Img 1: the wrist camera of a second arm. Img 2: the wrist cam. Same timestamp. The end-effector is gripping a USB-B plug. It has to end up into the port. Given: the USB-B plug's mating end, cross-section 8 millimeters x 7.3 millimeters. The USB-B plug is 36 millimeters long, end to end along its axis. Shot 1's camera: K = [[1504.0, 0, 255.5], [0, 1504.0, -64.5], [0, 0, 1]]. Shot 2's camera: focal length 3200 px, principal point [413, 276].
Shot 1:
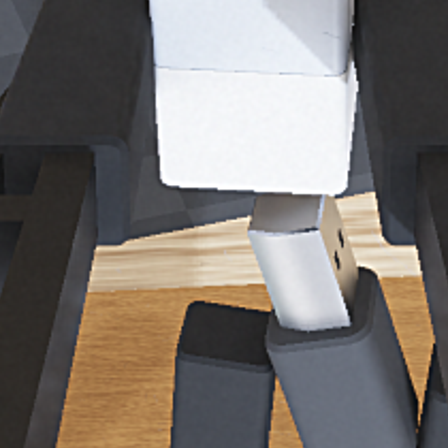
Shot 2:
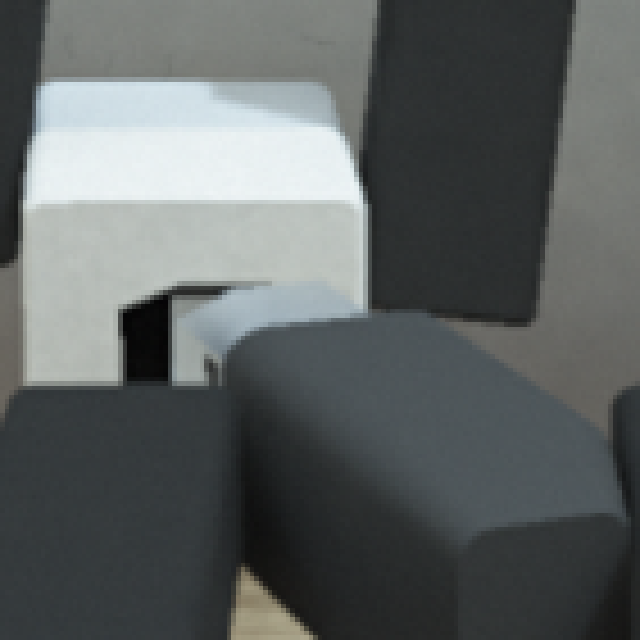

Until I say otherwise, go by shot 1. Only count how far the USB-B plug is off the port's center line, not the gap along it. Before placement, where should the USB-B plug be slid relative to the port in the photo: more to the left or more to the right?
It should be slid more to the left.
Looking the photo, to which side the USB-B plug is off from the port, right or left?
Right
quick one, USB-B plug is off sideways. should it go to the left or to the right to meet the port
to the left
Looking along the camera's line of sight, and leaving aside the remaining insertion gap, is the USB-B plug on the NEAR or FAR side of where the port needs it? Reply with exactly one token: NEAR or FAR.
NEAR
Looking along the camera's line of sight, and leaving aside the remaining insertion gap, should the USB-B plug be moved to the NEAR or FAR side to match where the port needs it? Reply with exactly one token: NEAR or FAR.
FAR
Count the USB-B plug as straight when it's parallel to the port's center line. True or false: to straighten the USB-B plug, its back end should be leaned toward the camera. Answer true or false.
false
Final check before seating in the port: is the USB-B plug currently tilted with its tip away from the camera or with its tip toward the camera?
It is tilted with its tip 4° away from the camera.
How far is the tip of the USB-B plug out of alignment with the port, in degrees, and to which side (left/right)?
15 degrees, left
